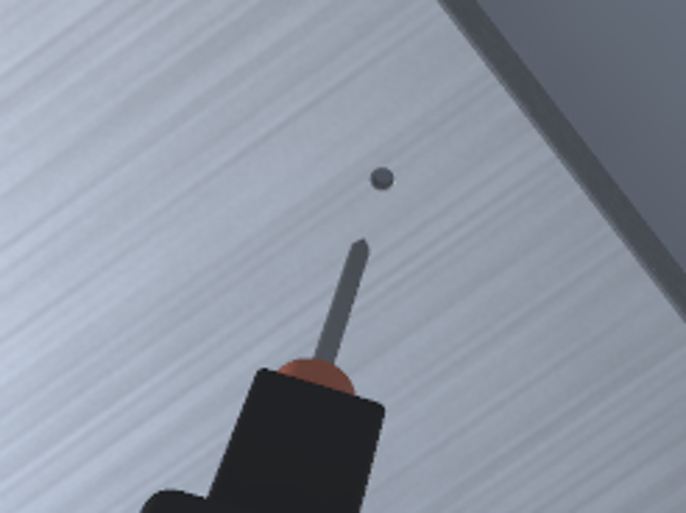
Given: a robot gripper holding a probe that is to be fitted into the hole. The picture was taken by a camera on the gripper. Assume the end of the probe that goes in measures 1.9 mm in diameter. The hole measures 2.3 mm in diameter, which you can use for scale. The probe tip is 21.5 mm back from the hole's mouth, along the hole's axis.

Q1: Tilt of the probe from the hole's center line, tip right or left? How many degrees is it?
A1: Right, 1°
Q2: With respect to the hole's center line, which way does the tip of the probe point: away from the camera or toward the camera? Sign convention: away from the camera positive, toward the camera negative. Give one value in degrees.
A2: -1
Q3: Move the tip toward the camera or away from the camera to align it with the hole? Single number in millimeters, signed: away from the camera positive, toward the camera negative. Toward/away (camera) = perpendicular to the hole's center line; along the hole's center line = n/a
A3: 1.8
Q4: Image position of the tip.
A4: (363, 239)
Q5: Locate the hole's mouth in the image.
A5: (382, 179)
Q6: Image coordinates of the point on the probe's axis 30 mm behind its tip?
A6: (318, 376)
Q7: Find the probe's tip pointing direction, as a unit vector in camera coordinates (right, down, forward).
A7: [0.00, -0.23, 0.97]
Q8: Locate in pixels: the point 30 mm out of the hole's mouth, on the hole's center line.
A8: (352, 291)
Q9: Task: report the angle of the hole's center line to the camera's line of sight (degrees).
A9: 20°
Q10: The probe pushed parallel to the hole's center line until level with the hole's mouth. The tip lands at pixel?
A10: (384, 162)
